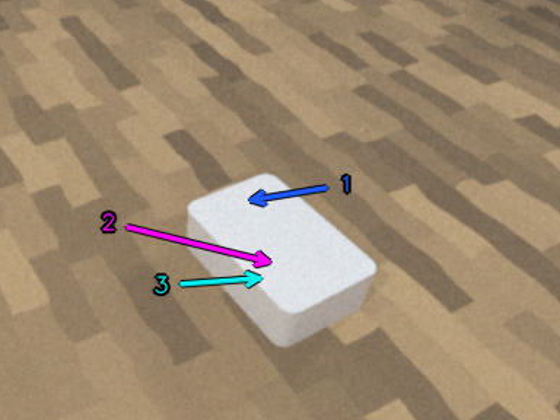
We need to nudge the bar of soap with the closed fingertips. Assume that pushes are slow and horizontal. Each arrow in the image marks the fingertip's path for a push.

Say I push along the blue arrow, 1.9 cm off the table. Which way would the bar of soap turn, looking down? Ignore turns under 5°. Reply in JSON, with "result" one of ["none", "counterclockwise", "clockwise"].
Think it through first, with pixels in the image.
The push goes from [325, 188] to [251, 200].
In the image, it goes mostly left.
The center of mass is at [274, 254]. Projected to the push's height, it's at [276, 243].
The push's line passes above the center of mass.
Pushing left, above the center of mass, turns it counterclockwise.
Answer: {"result": "counterclockwise"}
